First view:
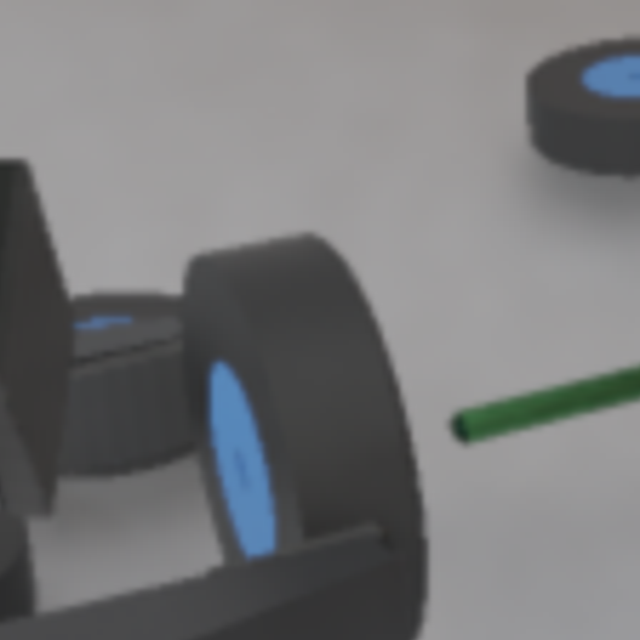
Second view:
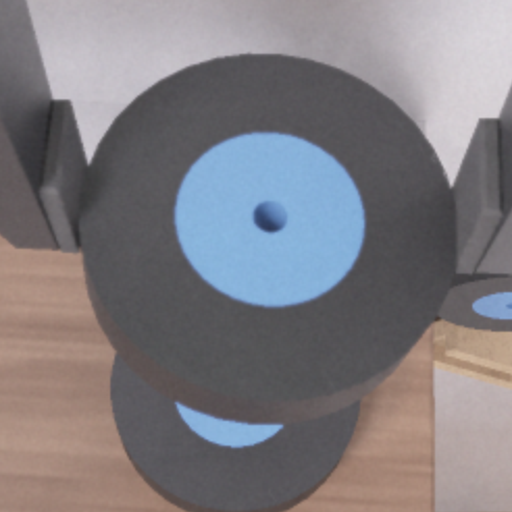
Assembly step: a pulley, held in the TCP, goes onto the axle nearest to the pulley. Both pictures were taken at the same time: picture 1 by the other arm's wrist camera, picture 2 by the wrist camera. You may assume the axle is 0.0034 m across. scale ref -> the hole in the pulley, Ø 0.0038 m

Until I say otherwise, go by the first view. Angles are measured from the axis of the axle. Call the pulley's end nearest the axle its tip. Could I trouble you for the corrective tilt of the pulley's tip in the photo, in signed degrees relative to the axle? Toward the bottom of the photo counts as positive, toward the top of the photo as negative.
-2°
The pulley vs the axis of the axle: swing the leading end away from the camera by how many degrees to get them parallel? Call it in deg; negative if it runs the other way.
3
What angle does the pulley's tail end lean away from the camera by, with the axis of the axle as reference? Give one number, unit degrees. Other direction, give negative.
3
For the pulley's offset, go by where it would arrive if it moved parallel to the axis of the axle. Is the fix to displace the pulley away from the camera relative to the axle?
No
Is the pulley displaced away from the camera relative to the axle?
Yes
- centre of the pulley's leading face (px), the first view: x=357, y=446
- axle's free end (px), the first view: x=453, y=430
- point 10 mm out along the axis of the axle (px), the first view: x=354, y=455
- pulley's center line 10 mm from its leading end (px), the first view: x=253, y=468
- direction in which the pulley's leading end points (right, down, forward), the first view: [0.95, -0.22, 0.23]
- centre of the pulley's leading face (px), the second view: x=258, y=255
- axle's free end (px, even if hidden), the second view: x=244, y=281
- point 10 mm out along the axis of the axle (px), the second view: x=246, y=250
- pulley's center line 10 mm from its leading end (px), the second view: x=268, y=220
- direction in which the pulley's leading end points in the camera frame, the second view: [-0.05, 0.36, 0.93]
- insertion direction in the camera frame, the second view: [0.02, 0.37, 0.93]
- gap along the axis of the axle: 9 mm
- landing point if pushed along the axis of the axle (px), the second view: x=255, y=283
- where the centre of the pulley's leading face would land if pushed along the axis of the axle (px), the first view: x=447, y=423
